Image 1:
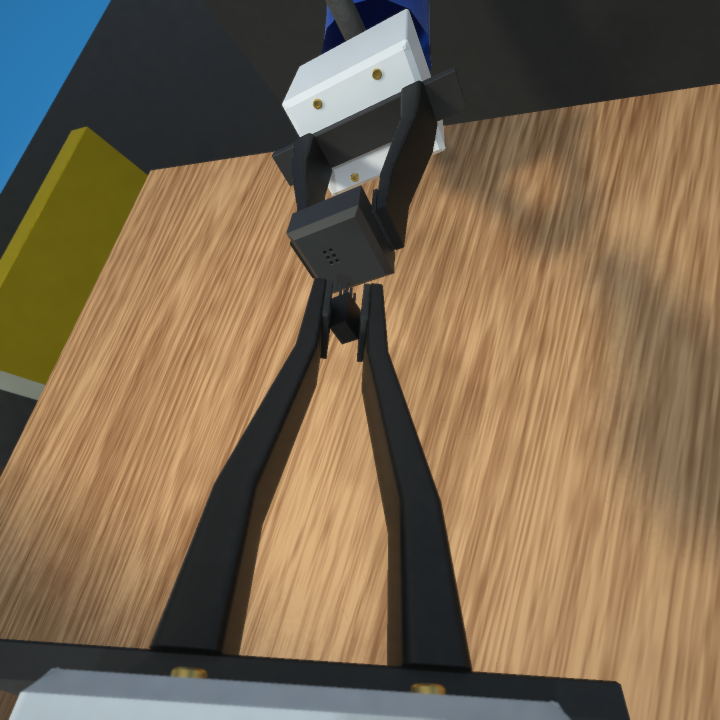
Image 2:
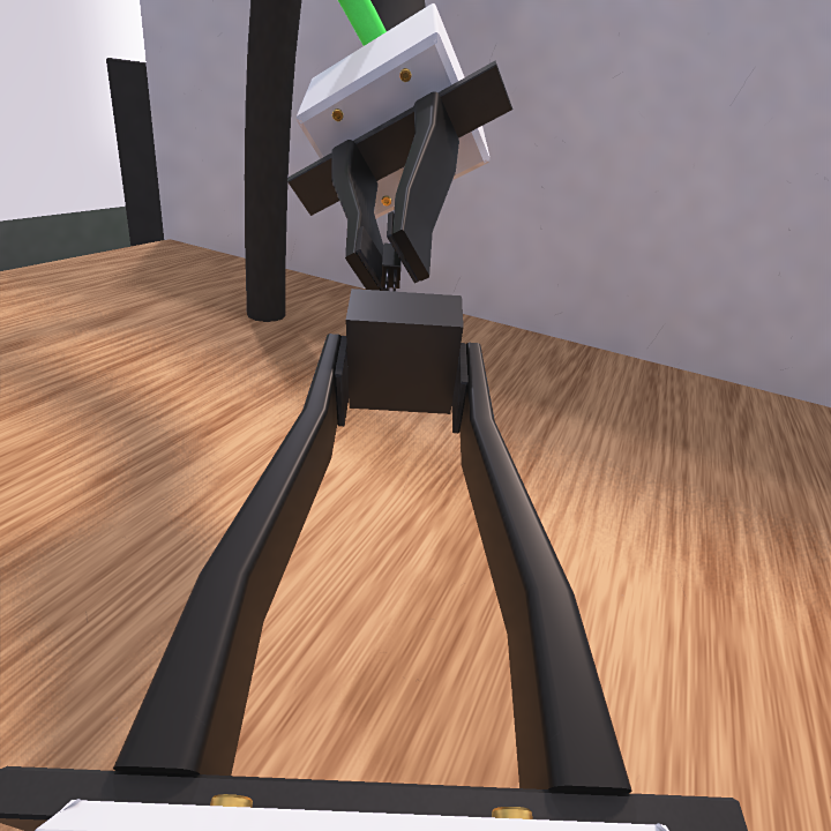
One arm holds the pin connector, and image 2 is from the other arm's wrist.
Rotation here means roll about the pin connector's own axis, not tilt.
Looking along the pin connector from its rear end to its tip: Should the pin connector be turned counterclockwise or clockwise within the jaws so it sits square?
clockwise
